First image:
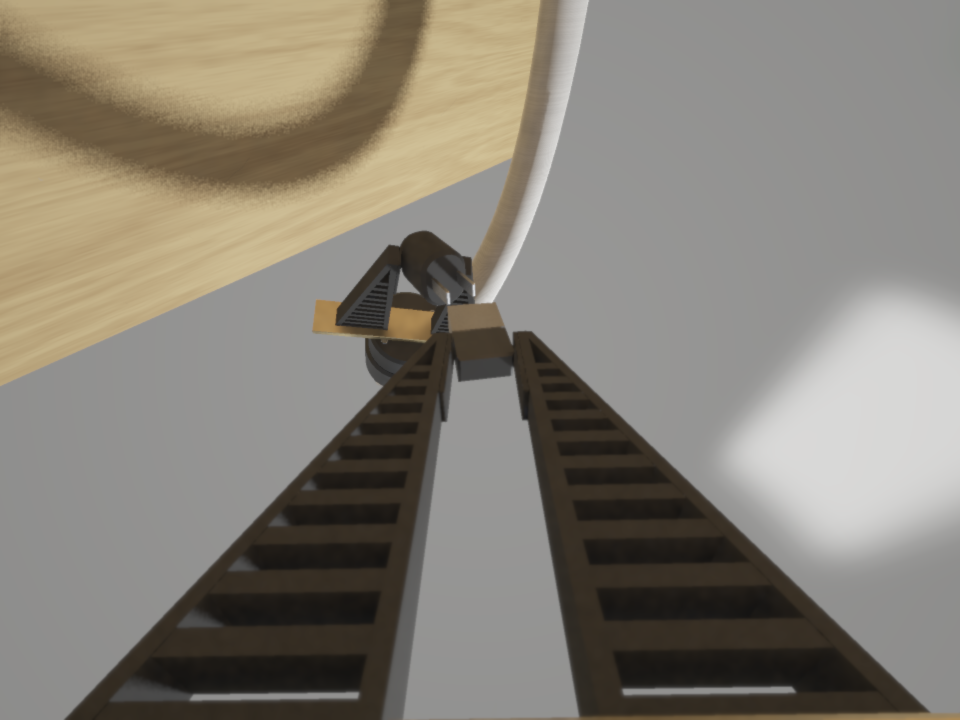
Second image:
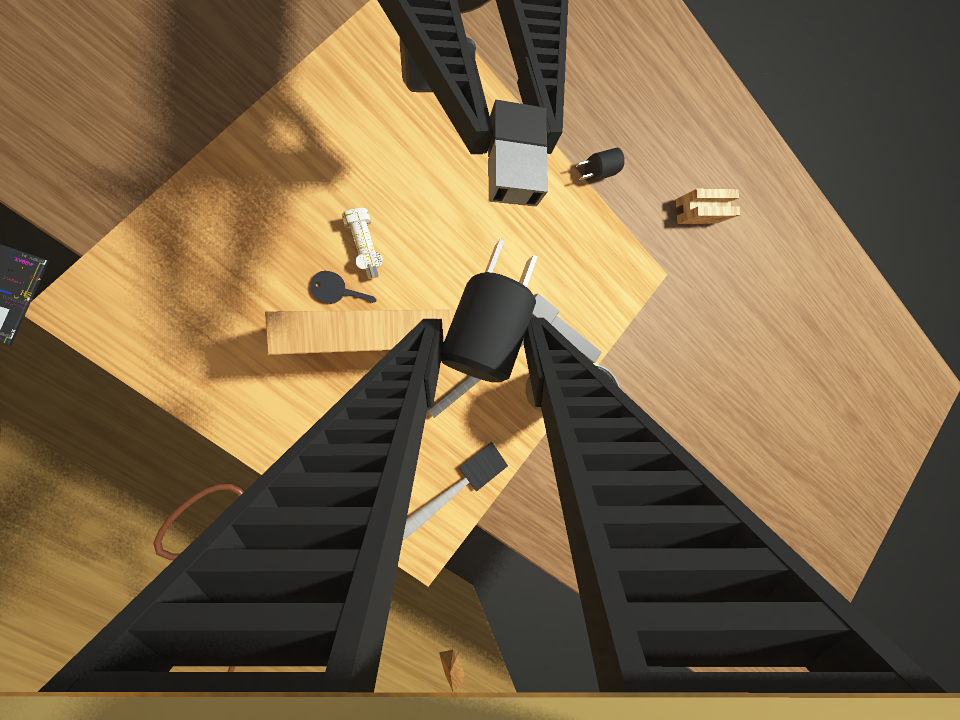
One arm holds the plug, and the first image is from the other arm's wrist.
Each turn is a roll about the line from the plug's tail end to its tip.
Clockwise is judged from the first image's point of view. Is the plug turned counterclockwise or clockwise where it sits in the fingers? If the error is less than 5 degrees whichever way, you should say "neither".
counterclockwise
